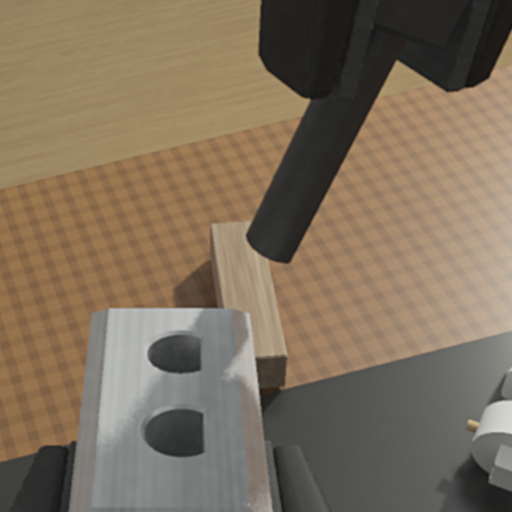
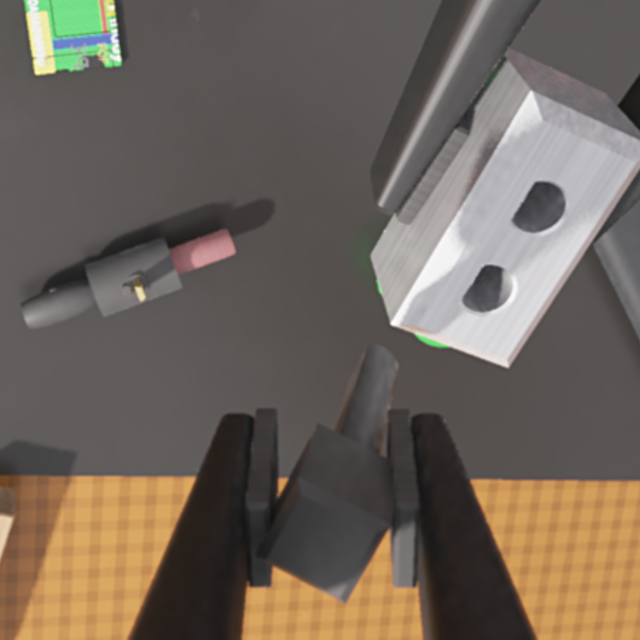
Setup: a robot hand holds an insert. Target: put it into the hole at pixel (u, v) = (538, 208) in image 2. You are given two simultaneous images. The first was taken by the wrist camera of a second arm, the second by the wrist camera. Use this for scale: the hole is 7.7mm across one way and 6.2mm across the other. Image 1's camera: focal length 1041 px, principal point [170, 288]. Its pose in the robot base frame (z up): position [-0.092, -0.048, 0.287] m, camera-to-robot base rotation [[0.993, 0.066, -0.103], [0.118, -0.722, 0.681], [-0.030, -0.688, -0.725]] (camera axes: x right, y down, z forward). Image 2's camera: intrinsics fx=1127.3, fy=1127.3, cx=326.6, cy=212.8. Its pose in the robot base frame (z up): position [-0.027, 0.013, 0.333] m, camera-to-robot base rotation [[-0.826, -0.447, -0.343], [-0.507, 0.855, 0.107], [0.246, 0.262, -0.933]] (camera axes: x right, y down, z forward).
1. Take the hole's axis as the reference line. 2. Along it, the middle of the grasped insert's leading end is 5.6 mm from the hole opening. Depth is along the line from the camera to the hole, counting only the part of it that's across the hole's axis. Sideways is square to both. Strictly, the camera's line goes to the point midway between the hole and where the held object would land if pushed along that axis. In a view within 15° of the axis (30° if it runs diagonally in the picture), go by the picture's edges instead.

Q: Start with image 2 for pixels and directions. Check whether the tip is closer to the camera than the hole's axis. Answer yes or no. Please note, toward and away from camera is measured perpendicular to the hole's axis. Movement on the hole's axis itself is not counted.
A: No
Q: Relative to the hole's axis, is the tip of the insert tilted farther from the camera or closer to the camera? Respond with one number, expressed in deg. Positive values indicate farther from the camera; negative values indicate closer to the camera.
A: 18
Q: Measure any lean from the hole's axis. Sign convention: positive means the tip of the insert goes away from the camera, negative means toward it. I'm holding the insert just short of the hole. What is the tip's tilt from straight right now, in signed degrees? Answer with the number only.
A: 18
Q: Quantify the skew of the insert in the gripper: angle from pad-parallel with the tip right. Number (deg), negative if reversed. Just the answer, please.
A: 8
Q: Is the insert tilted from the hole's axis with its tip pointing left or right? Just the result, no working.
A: Right
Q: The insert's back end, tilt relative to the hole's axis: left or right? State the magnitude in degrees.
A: Left, 9°
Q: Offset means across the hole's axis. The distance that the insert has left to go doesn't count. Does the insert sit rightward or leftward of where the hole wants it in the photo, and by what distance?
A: Leftward, 29 mm
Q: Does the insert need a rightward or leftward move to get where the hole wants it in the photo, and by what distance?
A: Rightward, 29 mm
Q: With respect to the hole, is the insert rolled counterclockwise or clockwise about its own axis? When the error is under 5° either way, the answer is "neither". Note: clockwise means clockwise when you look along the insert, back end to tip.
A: neither
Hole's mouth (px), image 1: [181, 429]
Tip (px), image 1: [272, 244]
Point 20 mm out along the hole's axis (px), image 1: [182, 262]
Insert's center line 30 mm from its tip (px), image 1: [383, 26]
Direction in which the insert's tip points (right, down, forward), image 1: [-0.33, 0.74, 0.58]
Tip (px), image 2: [372, 369]
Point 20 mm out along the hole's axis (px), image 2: [586, 287]
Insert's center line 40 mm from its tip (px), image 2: [328, 520]
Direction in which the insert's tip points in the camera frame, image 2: [0.15, -0.25, 0.96]
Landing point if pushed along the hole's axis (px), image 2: [365, 345]
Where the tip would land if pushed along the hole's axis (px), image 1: [270, 283]
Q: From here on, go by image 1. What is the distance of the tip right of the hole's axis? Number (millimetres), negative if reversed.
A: 9
